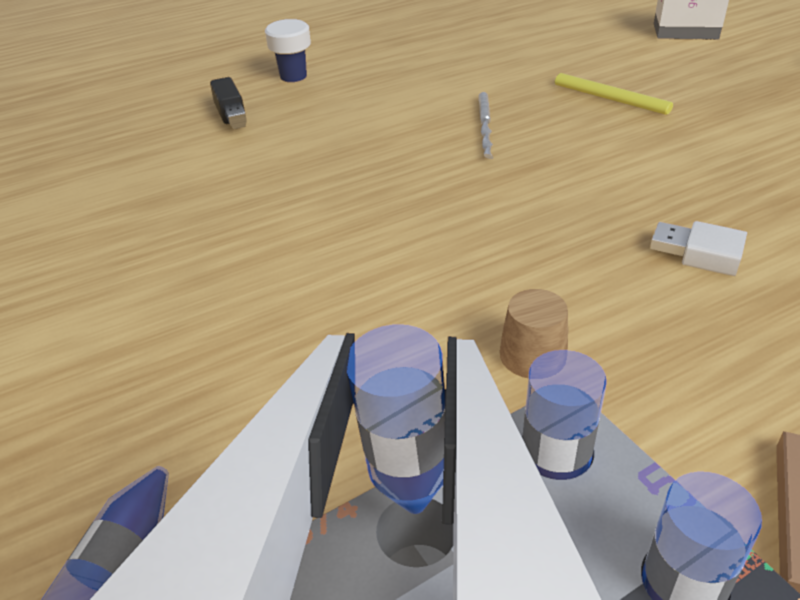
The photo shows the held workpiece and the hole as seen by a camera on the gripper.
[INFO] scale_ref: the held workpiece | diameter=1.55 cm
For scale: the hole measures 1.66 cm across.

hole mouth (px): (416, 530)
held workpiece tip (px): (415, 505)
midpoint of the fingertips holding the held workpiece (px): (400, 365)
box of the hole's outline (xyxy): [376, 496, 456, 567]
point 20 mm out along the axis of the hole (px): (413, 471)
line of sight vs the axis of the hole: 32.2°
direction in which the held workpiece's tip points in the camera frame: [0.09, 0.73, 0.68]
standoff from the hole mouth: 9 mm
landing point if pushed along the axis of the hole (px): (416, 531)
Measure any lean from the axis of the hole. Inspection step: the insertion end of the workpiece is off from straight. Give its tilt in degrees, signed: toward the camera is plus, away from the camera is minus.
-1.8°
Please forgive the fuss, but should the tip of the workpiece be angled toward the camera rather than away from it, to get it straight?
Yes
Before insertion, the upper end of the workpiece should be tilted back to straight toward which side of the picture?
Right
